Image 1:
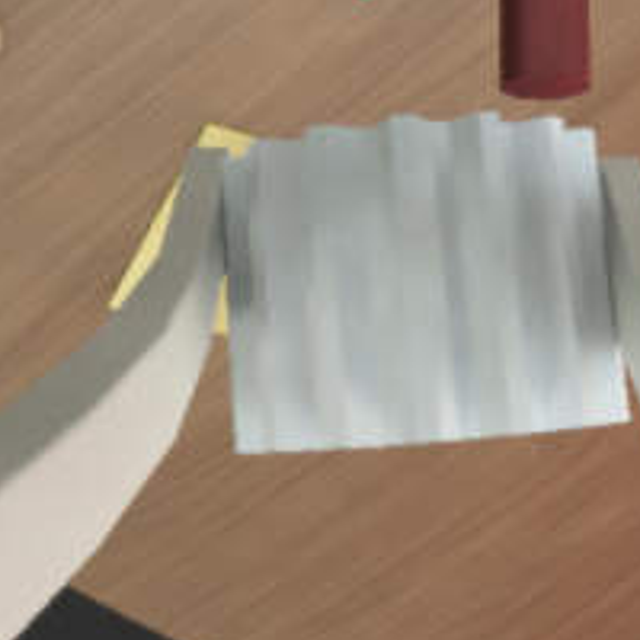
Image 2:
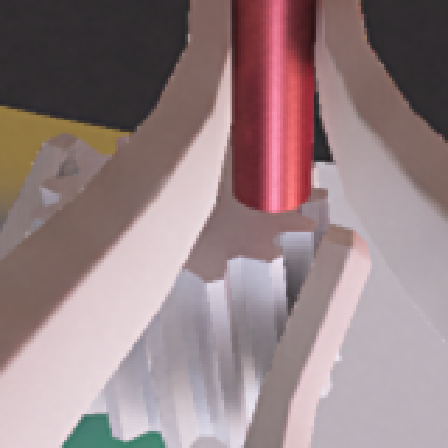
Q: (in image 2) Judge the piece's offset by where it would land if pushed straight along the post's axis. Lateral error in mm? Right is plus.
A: -9.0 mm
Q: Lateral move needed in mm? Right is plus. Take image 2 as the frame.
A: 9.0 mm
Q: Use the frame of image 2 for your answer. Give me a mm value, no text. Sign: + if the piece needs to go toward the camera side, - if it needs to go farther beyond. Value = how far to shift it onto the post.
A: 6.4
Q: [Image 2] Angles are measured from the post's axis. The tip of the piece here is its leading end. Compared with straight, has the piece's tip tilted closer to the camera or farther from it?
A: Farther from the camera.
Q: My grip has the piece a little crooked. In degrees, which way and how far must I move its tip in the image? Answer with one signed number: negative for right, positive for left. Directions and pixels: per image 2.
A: -4.7°
